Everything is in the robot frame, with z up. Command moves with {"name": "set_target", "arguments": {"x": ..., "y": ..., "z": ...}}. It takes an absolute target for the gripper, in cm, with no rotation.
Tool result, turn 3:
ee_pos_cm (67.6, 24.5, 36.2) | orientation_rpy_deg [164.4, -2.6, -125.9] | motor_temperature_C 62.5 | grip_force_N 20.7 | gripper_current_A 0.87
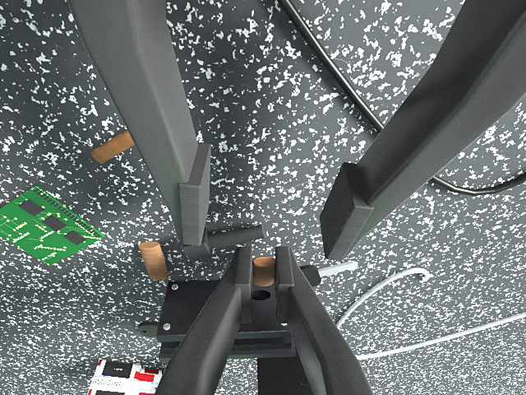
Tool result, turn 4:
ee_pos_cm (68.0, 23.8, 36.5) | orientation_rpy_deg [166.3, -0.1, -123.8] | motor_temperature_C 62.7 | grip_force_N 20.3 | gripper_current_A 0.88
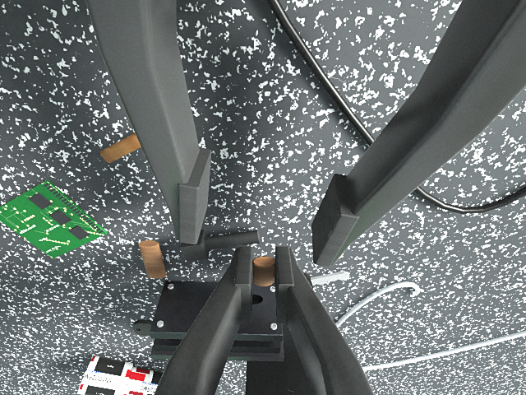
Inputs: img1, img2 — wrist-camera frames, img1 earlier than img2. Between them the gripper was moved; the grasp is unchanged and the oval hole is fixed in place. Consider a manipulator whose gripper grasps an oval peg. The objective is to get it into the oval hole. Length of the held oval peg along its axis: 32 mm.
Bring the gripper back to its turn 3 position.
{"name": "set_target", "arguments": {"x": 67.6, "y": 24.5, "z": 36.2}}
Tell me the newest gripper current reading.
0.88 A
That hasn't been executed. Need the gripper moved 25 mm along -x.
{"name": "set_target", "arguments": {"x": 65.5, "y": 23.8, "z": 36.5}}
